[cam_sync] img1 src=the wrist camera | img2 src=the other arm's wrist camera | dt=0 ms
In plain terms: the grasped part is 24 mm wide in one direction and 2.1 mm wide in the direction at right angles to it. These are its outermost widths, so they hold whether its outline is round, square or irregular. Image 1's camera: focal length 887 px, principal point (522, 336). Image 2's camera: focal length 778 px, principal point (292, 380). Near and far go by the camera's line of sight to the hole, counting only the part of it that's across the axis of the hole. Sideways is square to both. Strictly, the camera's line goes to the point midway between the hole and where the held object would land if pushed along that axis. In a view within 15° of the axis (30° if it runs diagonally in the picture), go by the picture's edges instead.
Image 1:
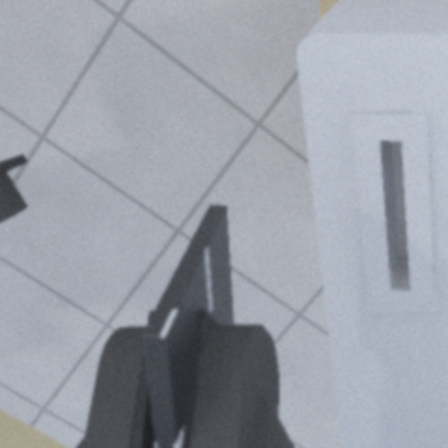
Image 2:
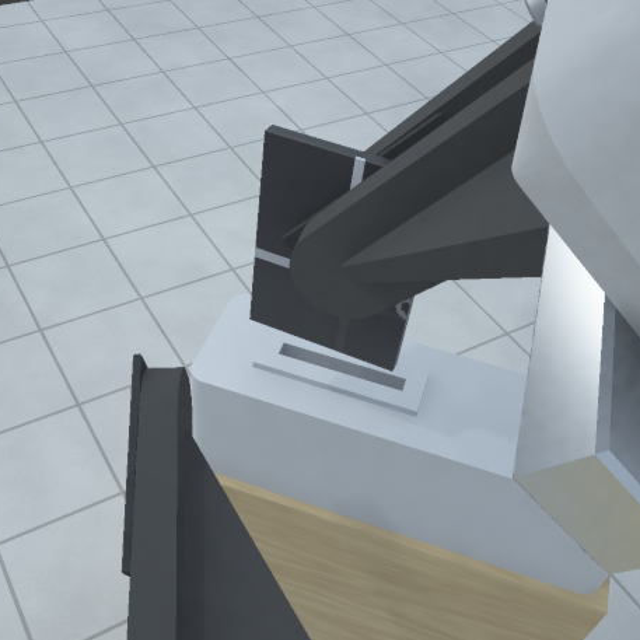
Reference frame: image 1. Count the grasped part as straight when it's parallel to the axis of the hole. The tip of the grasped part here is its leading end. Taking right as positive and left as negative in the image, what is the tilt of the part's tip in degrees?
-5°
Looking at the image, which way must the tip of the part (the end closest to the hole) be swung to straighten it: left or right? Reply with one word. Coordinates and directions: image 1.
right
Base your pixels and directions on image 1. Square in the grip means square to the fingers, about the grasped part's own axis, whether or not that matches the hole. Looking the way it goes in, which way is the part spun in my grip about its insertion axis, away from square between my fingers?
Clockwise
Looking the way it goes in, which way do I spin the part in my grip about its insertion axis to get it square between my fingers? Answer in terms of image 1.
Counterclockwise
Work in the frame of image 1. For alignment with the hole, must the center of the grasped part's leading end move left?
No
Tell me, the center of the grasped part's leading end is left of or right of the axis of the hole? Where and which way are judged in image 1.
Left
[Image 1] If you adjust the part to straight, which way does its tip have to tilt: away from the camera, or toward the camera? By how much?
Toward the camera, 2 degrees
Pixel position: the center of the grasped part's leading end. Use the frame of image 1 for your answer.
(224, 289)
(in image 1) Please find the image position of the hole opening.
(395, 219)
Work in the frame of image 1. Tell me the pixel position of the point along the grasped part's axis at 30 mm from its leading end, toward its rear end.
(169, 426)
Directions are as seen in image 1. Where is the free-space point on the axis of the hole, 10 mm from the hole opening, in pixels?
(388, 246)
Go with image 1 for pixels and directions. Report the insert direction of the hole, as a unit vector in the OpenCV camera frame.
[-0.01, -0.51, 0.86]
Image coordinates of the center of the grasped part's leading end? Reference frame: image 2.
(321, 342)
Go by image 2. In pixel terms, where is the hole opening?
(341, 366)
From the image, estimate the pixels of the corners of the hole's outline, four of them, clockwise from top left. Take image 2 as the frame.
(283, 342), (406, 379), (402, 391), (278, 353)
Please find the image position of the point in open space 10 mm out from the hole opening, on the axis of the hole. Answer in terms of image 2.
(348, 330)
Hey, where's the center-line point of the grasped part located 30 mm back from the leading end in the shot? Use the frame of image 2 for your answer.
(351, 166)
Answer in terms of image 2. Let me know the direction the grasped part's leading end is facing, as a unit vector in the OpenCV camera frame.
[-0.10, 0.72, 0.69]
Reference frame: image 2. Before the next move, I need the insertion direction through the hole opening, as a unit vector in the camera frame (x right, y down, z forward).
[-0.07, 0.66, 0.75]
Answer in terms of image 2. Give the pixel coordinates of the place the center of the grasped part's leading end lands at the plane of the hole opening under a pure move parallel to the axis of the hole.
(307, 439)
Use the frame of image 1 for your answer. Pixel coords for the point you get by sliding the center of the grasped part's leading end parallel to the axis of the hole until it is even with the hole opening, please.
(269, 213)
